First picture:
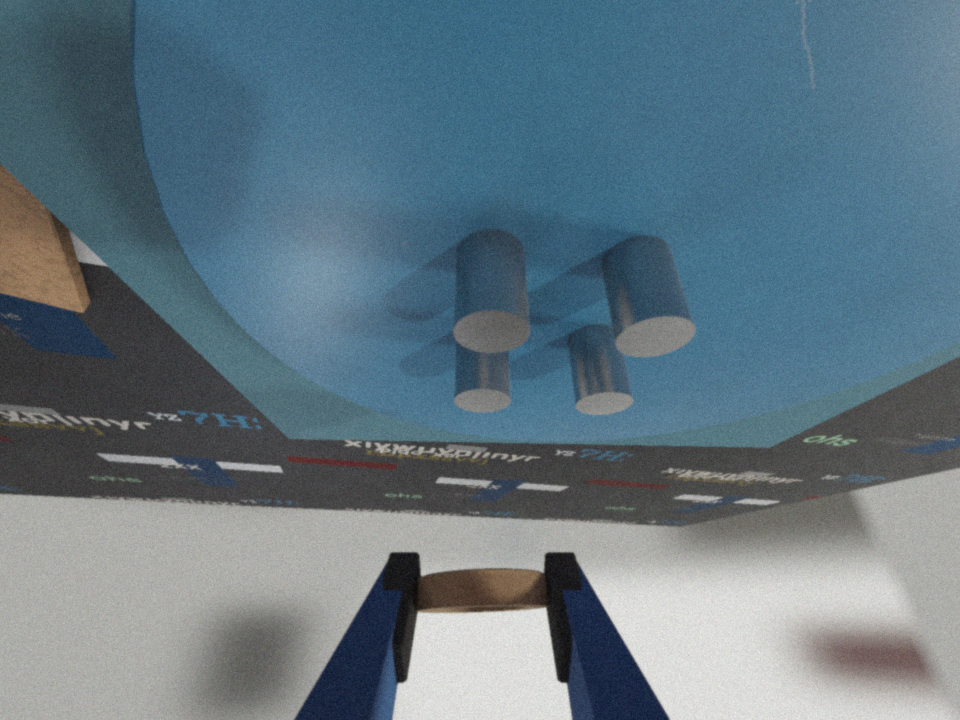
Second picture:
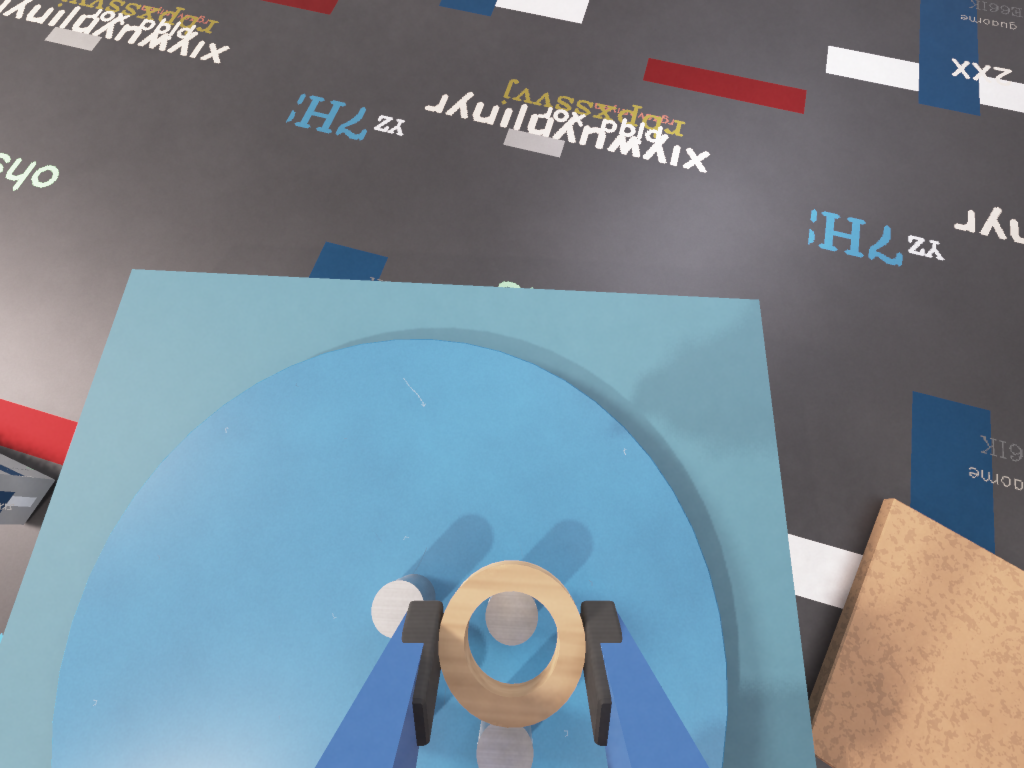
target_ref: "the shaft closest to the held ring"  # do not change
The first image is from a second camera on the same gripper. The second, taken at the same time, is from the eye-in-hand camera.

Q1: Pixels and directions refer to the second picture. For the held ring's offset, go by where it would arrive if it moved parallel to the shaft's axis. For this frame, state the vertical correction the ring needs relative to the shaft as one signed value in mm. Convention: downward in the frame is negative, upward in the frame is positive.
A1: -3.5 mm

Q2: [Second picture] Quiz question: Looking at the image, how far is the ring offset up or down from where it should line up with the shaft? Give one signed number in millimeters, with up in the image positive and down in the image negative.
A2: +3.5 mm

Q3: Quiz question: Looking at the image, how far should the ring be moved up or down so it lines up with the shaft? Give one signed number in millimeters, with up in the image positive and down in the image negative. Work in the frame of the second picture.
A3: -3.5 mm

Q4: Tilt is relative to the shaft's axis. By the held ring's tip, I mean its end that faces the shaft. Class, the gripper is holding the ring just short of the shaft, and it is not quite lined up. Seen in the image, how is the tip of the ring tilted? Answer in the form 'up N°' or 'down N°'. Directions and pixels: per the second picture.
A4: up 4°

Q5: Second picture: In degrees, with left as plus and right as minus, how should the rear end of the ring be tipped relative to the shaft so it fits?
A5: -2°

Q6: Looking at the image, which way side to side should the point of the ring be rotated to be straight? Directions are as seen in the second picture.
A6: Left

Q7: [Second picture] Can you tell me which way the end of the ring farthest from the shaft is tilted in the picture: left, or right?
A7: Left
